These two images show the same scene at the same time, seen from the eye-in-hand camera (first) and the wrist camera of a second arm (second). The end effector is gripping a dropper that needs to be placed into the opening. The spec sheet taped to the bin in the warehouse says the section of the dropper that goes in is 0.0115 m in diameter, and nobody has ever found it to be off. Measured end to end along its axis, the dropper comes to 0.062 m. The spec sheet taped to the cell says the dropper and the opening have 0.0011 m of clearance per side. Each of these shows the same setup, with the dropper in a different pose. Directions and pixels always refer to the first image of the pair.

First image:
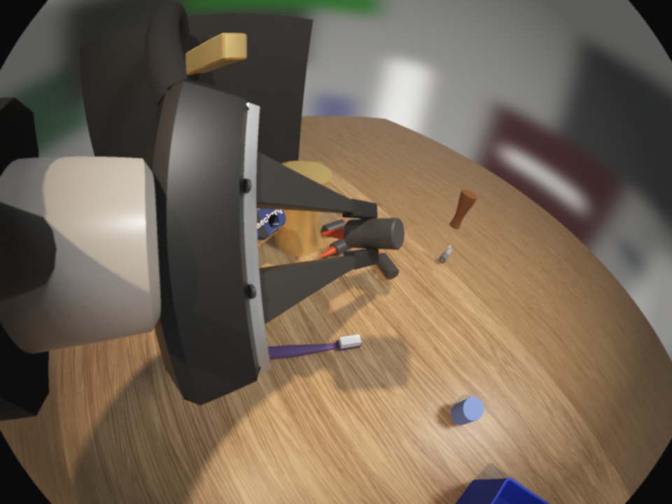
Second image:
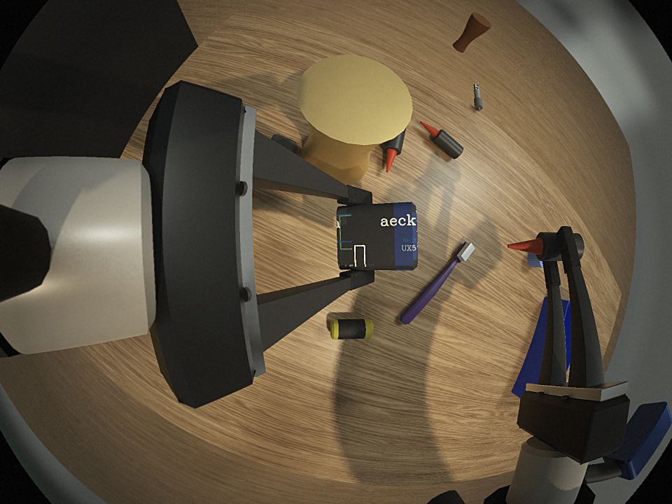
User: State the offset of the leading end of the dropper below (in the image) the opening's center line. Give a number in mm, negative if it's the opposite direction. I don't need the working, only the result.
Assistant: 11.5
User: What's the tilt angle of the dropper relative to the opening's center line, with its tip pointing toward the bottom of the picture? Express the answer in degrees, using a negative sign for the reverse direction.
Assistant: 1
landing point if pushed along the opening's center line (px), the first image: x=270, y=233
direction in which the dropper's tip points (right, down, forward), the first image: [-0.80, -0.04, 0.60]

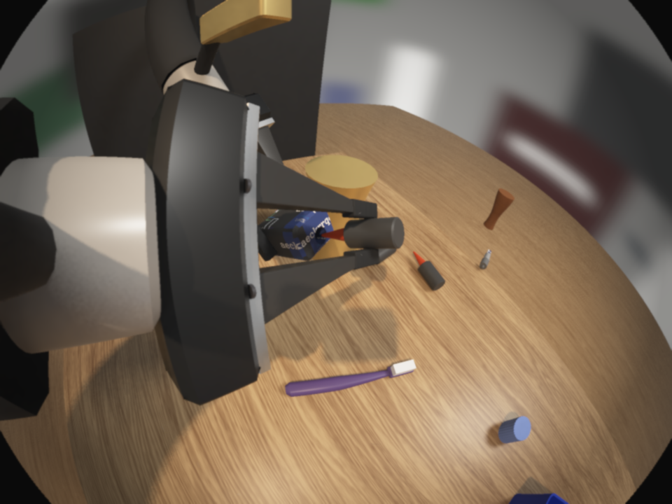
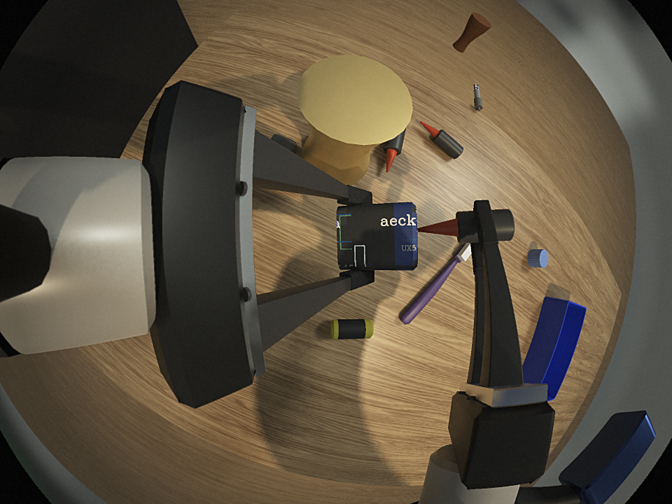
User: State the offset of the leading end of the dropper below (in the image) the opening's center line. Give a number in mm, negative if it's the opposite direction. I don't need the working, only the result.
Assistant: -0.2
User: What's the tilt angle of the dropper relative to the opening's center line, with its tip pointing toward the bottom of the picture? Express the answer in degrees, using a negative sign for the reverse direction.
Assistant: 4
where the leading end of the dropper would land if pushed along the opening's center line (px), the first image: x=322, y=235
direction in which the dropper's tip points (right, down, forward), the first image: [-0.80, -0.01, 0.60]

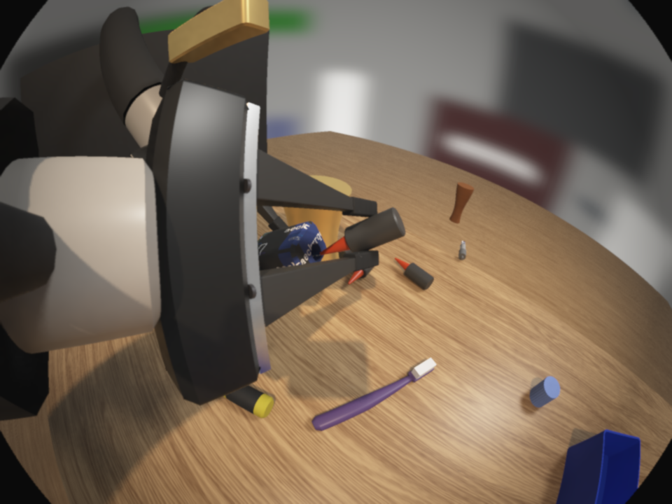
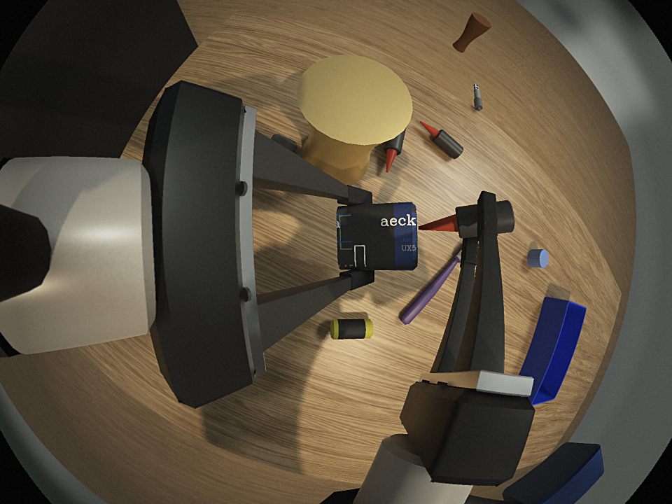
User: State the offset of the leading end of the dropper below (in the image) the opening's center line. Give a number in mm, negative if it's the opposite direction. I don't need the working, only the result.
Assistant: 1.8
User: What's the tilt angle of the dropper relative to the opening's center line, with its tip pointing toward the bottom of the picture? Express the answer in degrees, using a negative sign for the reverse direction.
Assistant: 11
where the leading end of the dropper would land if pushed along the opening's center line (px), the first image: x=319, y=253
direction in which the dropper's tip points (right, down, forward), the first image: [-0.83, 0.34, 0.43]
